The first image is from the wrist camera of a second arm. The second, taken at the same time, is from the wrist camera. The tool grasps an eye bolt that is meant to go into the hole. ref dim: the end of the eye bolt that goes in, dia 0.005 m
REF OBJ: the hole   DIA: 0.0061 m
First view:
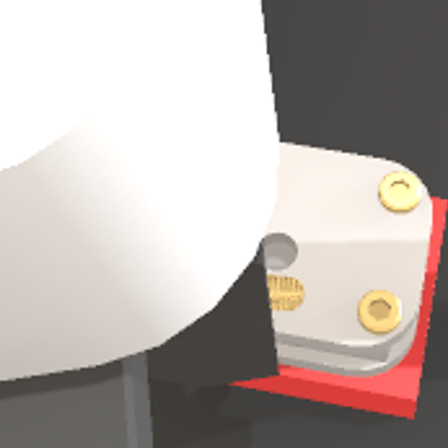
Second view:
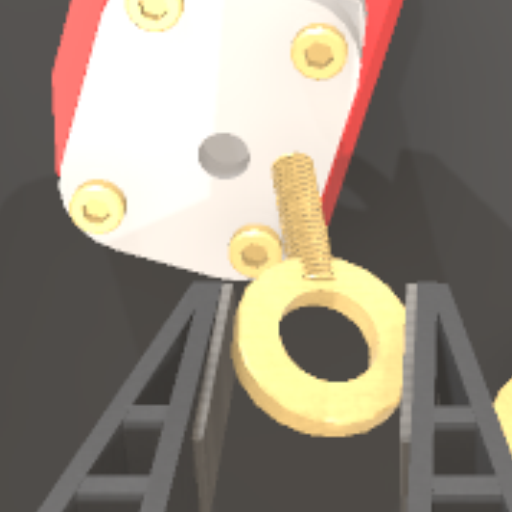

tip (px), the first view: (290, 293)
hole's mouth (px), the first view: (277, 251)
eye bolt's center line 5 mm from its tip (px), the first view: (274, 292)
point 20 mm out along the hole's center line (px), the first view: (271, 198)
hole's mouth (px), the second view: (223, 156)
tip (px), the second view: (291, 164)
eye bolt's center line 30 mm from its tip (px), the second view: (336, 402)
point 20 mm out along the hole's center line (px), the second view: (198, 245)
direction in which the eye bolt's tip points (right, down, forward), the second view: [-0.22, -0.71, 0.67]
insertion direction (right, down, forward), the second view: [0.00, -0.33, 0.94]
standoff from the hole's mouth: 4 mm
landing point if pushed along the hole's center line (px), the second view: (294, 148)
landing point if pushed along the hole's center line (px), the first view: (291, 303)
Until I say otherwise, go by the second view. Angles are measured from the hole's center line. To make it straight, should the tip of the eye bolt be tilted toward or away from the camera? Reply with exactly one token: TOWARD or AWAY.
AWAY
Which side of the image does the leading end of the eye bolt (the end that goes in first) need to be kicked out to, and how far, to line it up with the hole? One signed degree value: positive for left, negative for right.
-19°
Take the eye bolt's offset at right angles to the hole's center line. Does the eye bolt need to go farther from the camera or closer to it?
Farther from the camera, by 3 mm.
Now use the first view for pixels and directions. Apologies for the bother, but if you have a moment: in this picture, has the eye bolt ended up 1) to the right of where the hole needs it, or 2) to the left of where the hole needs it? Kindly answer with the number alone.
1
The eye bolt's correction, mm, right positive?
-1 mm
